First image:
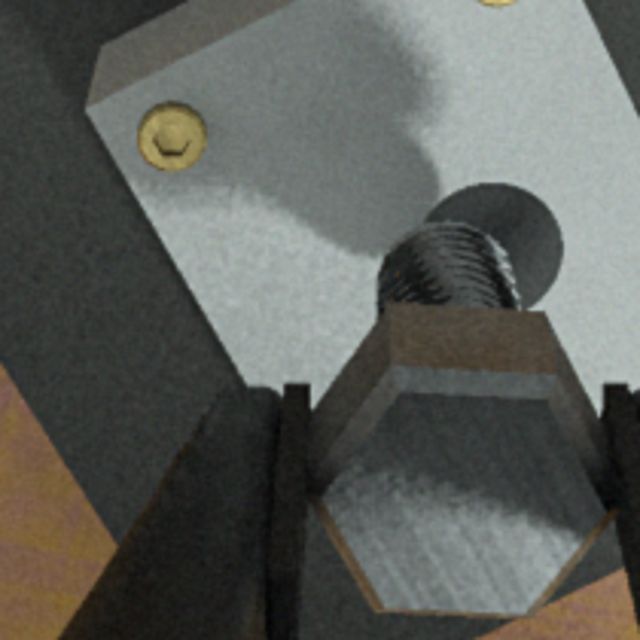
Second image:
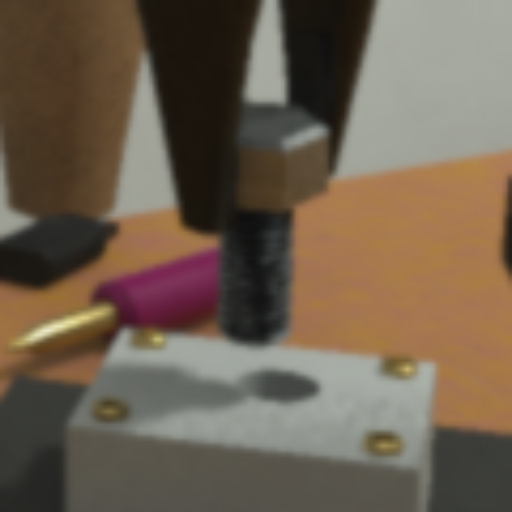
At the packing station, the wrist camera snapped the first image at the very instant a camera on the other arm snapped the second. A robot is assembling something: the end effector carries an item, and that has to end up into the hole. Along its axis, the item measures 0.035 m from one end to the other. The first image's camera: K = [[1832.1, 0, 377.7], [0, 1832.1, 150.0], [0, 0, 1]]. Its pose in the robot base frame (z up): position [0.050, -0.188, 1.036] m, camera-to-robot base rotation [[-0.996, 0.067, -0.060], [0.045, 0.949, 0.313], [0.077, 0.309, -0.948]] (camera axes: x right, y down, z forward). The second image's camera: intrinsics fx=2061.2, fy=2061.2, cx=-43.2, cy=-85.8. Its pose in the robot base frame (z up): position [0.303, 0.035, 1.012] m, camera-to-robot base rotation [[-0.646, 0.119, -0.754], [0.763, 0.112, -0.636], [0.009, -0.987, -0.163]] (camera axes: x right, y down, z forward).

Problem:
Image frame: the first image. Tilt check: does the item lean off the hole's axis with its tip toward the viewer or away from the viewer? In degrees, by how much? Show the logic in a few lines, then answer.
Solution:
If it were straight, the item would be seen about 23° from end-on
It's seen about 24° from end-on
Its tail end leans 24 - 23 = 1° away from the viewer, so its tip points toward the viewer
Final answer: toward, 1 degree
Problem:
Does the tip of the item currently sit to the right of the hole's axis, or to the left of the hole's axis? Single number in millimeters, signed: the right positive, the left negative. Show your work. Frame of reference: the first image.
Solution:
Tip at (445, 283), hole at (489, 253)
Gap along the axis ≈ 10.1 mm
Pushed straight in, it lands at (432, 240)
Its miss has a component of 49.7 px to the left
Scale that way ≈ 11.2 px/mm
Offset = 49.7 / 11.2 = 4.4 mm
Final answer: -4.4
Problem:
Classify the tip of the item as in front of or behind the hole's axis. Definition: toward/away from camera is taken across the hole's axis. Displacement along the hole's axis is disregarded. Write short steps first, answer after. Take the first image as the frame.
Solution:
The first image: tip at (445, 283), hole at (489, 253)
The second image: tip at (254, 331), hole at (277, 385)
Let g be the gap along the axis, d the offset away from the first image's camera, and s the offset to the right in the first image
s ≈ -4.4 mm
In the first image it looks 1.1 mm out along the axis: 0.39 g + 0.92 d + 0.03 s = 1.1
In the second image it looks 8.0 mm out along the axis: 0.93 g - 0.1 d + 0.36 s = 8.0
Solving: g = 10.0 mm, d = -2.9 mm
Final answer: in front
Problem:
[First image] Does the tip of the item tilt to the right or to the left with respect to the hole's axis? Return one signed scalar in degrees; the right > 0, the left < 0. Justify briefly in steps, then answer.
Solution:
Tip at (445, 283)
30 mm back along its center line: (460, 464)
If it were straight, that would be at (494, 449)
The difference has a component of 37.4 px to the left
At about 14.6 px/mm, that's 37.4 / 14.6 = 2.6 mm
Its tail end leans asin(2.6 / 30) = 5° that way, so its tip points to the right
Final answer: 5
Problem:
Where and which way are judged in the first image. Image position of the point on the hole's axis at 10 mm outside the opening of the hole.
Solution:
(505, 296)
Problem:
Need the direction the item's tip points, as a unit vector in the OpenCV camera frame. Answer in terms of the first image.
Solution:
[0.00, -0.35, 0.94]
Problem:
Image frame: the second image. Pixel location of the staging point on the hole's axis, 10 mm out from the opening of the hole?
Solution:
(279, 325)
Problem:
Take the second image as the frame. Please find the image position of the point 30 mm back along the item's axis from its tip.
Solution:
(257, 152)
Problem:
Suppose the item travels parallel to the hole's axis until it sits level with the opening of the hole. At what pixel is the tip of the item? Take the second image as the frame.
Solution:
(252, 392)
